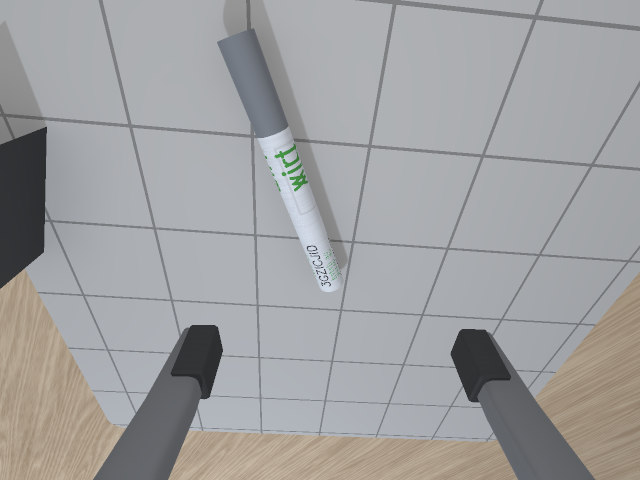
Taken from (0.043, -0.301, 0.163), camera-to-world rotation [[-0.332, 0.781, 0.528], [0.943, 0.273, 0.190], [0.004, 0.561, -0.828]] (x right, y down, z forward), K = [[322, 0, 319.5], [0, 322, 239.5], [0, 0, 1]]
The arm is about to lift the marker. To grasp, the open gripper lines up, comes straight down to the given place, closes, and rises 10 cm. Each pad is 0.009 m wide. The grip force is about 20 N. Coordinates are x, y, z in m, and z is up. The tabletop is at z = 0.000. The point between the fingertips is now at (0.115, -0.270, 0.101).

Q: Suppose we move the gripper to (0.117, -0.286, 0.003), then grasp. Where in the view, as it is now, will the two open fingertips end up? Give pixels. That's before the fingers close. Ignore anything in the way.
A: (235, 186) and (363, 189)

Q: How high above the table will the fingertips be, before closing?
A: 0.003 m

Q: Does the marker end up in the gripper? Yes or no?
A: Yes

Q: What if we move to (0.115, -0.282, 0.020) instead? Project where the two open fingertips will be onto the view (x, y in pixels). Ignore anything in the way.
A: (237, 200) and (376, 203)

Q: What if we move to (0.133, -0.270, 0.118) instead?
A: (195, 427) and (439, 429)

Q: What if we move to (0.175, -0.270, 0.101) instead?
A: (194, 433) and (369, 435)

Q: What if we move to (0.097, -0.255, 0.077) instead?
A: (292, 256) and (496, 260)

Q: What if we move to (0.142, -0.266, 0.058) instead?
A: (242, 300) and (395, 302)

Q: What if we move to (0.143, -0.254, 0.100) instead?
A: (251, 395) and (446, 397)

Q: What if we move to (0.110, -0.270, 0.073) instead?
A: (243, 266) and (435, 269)
